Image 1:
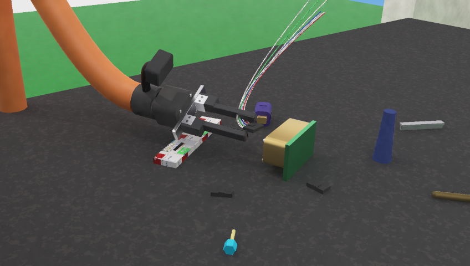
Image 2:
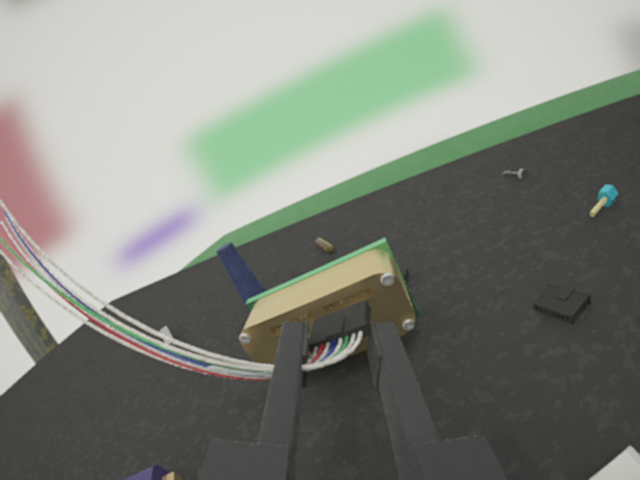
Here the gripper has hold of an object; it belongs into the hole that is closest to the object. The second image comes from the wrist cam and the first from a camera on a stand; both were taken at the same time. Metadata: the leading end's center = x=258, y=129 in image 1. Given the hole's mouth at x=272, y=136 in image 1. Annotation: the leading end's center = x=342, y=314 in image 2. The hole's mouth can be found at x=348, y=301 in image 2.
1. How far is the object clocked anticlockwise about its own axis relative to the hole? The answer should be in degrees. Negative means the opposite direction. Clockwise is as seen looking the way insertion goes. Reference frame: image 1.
2.5

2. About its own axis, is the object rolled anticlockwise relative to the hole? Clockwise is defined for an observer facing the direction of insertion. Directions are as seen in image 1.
yes

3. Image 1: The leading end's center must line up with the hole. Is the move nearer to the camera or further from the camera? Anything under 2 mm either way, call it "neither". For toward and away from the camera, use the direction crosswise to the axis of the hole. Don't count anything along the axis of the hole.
further

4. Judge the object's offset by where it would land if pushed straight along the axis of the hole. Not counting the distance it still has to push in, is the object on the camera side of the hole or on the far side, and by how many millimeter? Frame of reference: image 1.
On the camera side, 2.9 mm.

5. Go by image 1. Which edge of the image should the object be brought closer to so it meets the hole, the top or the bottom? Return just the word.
bottom

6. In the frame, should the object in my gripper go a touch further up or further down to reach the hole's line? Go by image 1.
down

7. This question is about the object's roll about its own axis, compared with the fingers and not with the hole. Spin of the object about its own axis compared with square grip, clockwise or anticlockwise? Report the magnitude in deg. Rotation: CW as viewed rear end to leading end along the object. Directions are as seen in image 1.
31.6° anticlockwise

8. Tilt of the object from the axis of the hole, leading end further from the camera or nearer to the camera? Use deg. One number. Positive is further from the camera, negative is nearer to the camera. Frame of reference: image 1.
-7.3

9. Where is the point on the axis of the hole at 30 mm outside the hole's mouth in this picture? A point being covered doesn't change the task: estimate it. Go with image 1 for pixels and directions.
x=254, y=132

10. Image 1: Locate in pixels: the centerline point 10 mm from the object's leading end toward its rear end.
x=253, y=127

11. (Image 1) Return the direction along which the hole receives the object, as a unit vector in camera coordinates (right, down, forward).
[0.86, 0.23, -0.45]

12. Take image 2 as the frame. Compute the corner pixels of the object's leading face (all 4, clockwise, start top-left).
x=313, y=319, x=365, y=299, x=371, y=308, x=319, y=327

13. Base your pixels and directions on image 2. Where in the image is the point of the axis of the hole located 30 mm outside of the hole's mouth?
x=349, y=333

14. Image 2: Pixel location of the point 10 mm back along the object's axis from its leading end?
x=339, y=327

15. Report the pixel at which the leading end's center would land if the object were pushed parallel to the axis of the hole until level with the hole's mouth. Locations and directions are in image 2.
x=342, y=291

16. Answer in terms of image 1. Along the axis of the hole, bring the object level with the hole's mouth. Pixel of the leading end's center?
x=272, y=132
